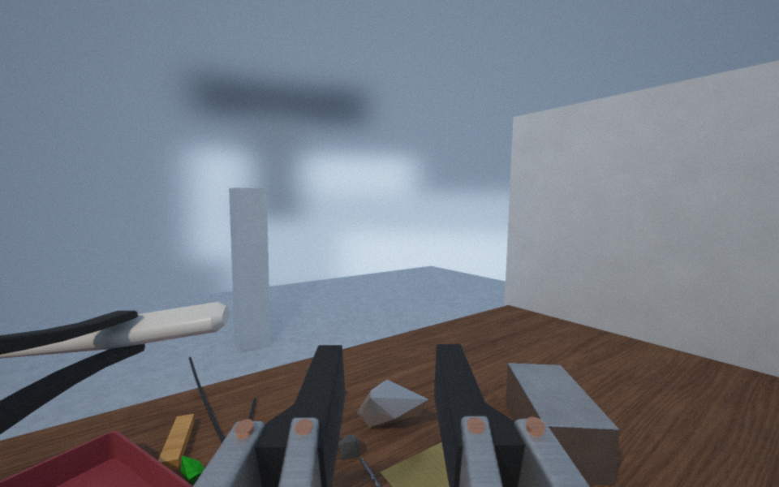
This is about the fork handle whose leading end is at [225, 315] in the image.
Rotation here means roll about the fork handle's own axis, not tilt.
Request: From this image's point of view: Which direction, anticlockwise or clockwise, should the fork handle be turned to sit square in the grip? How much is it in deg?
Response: 25.8° clockwise

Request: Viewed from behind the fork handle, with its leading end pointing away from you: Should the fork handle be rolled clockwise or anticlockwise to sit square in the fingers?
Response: anticlockwise

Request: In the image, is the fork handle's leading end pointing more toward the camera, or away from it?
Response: toward

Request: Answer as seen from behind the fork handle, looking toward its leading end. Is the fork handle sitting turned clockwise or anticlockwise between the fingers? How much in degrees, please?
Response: 25.8° clockwise
